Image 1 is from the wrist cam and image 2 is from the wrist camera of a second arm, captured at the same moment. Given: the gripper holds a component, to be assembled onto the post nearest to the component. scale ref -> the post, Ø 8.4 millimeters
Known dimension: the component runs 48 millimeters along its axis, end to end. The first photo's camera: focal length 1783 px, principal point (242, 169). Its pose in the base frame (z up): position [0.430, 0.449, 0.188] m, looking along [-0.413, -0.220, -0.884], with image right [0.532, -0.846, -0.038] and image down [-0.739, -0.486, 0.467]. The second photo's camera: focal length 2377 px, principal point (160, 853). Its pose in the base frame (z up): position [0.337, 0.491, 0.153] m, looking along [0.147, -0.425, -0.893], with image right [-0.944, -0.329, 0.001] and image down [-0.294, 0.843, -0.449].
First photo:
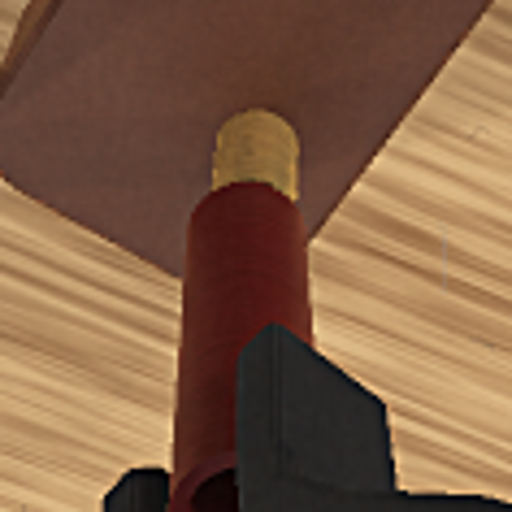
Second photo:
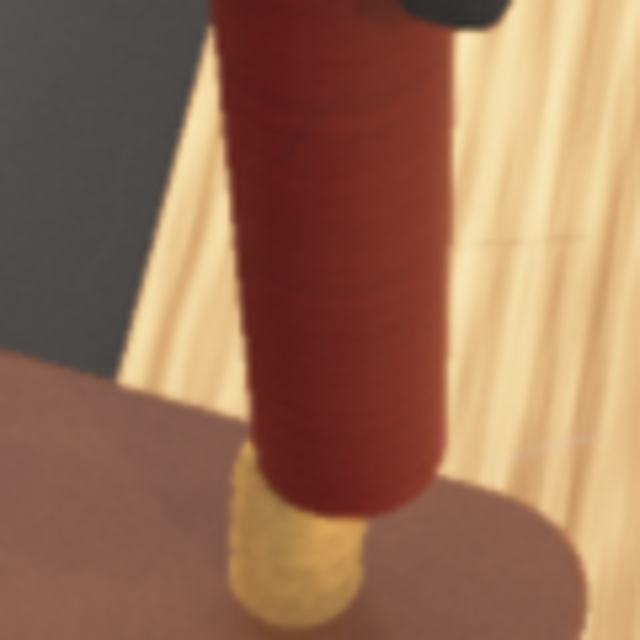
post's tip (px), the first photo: (252, 208)
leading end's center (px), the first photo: (246, 234)
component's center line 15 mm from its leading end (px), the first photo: (246, 305)
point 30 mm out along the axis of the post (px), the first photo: (240, 386)
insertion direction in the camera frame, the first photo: [0.04, -0.47, 0.88]
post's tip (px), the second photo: (305, 450)
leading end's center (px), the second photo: (349, 443)
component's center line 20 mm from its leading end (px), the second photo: (341, 205)
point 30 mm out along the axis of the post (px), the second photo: (340, 75)
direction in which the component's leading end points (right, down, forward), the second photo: [0.09, 0.46, 0.88]
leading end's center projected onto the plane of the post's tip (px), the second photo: (348, 450)
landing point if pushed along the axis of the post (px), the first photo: (246, 231)

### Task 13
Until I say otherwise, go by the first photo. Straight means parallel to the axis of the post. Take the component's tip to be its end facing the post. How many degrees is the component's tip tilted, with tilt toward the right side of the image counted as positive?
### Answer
-2°

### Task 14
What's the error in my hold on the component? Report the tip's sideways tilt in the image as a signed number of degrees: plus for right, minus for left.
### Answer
-2°

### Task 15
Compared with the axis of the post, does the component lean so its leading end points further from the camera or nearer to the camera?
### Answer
further

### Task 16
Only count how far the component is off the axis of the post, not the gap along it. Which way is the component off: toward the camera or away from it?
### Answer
Away from the camera, 3 mm.

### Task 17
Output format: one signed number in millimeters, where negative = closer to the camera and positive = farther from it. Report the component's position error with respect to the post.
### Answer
3
